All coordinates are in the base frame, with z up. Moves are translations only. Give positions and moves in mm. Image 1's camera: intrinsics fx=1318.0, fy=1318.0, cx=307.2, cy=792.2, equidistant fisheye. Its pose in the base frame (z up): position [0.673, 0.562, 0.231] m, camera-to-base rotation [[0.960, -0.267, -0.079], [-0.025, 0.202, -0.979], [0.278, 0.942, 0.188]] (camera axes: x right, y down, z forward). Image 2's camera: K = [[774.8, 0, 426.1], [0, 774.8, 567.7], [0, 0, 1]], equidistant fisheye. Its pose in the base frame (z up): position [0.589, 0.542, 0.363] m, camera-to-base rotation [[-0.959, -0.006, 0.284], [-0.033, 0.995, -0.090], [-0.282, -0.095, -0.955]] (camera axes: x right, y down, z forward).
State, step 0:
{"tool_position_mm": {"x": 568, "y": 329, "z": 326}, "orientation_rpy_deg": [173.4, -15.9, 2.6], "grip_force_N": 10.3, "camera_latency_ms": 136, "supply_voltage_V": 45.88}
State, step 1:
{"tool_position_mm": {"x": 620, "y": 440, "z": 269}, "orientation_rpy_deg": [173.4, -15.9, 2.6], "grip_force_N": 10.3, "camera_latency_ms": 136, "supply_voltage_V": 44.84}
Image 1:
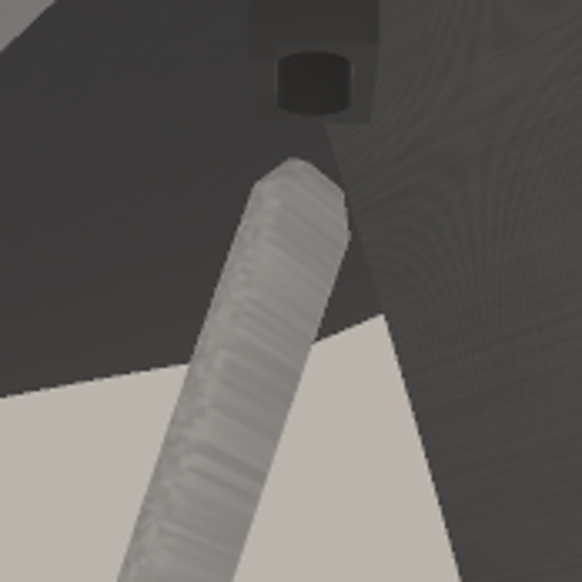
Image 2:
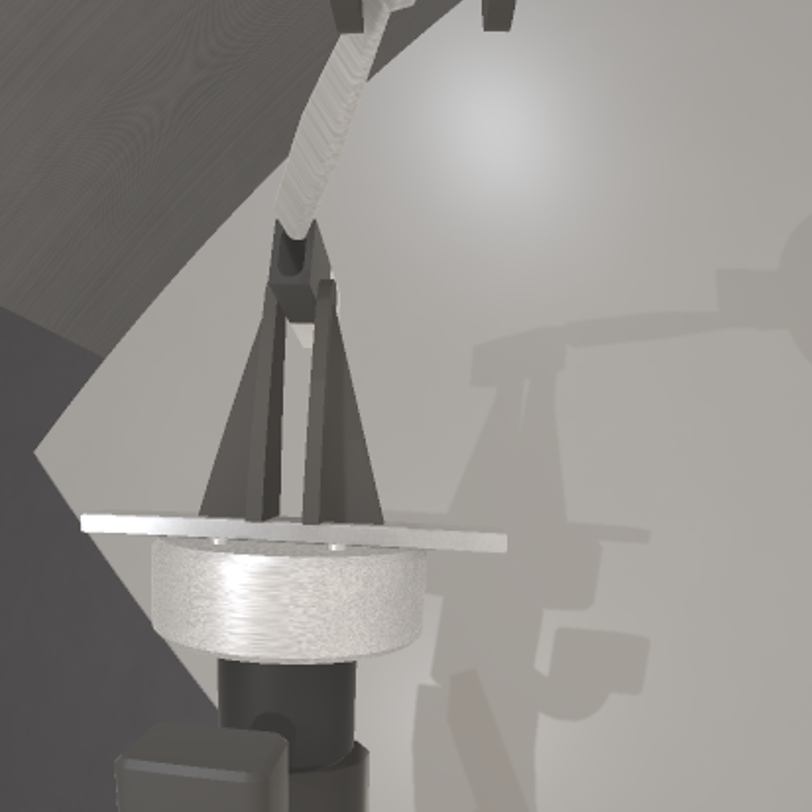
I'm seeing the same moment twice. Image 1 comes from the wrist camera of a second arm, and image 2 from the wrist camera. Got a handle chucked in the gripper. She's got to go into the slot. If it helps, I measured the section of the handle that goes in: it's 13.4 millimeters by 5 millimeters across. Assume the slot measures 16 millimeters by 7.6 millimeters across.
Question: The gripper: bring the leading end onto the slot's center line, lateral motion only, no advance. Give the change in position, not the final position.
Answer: {"x": 0, "y": 4, "z": 0}
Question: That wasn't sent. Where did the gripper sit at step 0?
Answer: {"x": 568, "y": 329, "z": 326}
